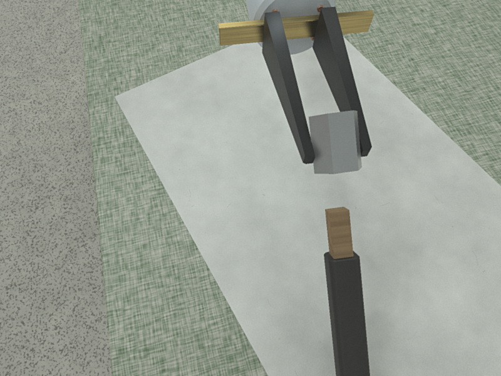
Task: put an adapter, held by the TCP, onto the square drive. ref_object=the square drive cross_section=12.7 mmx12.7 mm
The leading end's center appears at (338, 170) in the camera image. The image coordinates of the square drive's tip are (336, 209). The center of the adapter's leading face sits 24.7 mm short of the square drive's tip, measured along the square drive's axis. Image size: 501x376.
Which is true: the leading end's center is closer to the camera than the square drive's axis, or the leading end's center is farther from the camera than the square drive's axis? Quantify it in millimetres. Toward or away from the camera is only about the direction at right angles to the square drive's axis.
Hard to tell from this view: somewhere between 4.0 mm closer and 9.0 mm farther. I'd look again from closer, or from another side.

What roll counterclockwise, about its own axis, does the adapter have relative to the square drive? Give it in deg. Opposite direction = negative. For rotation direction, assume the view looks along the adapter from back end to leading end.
4
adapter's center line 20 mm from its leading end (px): (335, 138)
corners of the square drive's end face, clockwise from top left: (324, 209), (343, 206), (349, 210), (329, 212)
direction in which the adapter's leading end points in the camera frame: [0.12, 0.98, 0.13]
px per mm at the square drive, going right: 1.6
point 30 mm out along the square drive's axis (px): (332, 162)
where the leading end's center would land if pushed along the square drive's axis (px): (341, 209)
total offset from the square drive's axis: 3.2 mm
